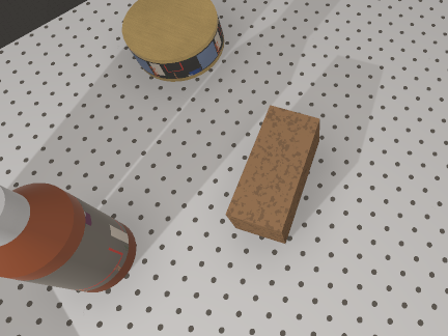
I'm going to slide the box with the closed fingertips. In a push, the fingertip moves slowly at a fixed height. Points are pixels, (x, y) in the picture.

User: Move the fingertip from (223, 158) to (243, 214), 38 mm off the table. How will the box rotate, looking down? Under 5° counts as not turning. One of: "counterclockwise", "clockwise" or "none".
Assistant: counterclockwise

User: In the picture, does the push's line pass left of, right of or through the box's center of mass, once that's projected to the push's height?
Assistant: Left of it

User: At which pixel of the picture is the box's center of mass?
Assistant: (277, 173)

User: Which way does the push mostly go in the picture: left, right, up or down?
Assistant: down
